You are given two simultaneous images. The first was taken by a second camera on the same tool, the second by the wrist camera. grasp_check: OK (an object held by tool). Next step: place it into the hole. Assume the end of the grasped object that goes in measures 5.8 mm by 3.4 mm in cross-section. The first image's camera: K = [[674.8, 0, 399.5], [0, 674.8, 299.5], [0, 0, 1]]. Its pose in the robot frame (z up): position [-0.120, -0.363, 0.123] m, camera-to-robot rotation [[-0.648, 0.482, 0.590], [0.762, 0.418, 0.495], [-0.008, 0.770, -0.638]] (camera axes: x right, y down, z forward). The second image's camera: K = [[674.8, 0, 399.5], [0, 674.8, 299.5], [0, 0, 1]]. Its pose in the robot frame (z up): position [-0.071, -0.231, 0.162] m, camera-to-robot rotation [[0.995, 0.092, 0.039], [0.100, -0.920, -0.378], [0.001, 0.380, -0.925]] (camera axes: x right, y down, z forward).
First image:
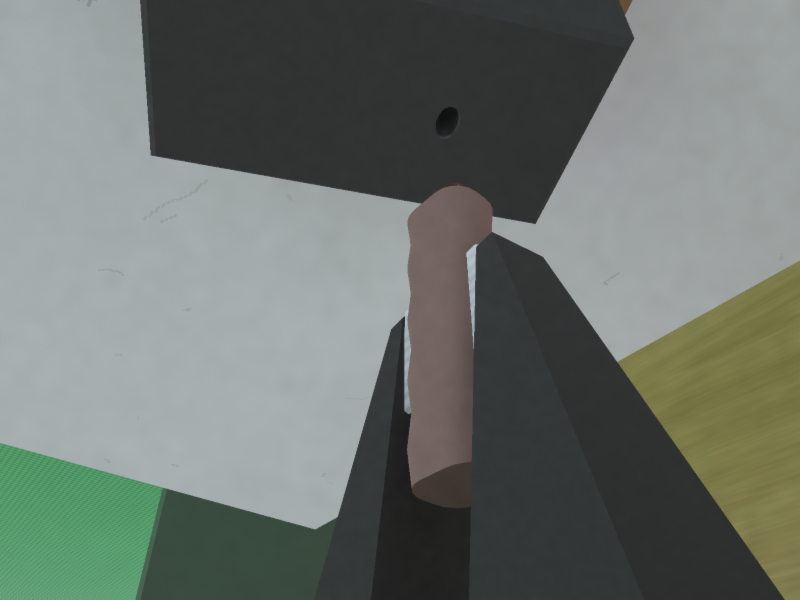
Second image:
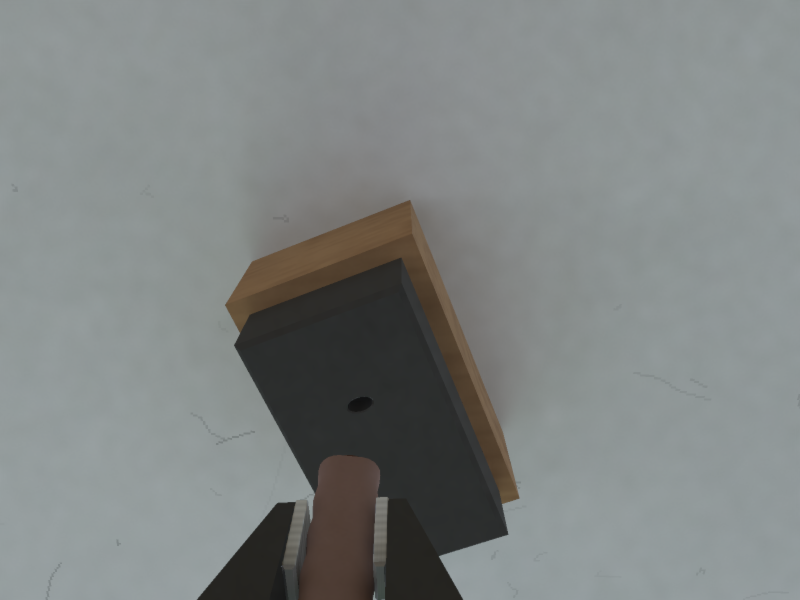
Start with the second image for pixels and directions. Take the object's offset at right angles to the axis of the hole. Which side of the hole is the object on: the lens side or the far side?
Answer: the far side

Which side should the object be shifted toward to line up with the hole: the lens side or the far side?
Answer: the lens side

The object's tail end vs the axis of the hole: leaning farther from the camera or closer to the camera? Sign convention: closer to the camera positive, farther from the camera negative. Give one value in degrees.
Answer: 0

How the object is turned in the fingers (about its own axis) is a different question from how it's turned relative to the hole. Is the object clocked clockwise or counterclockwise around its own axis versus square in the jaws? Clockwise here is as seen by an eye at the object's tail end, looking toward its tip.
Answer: Clockwise

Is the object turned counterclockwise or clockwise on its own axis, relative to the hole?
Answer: Clockwise

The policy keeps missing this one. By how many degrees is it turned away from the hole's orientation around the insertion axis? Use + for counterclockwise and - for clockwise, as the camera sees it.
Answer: -28°
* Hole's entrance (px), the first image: [447, 123]
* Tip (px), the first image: [448, 194]
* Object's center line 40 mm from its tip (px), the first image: [461, 435]
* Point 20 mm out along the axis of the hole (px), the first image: [452, 203]
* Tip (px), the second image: [350, 461]
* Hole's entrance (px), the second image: [360, 404]
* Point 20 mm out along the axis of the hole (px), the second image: [354, 456]
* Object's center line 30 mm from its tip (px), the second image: [338, 571]
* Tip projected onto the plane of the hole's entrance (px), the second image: [356, 410]
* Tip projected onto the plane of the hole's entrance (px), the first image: [443, 115]
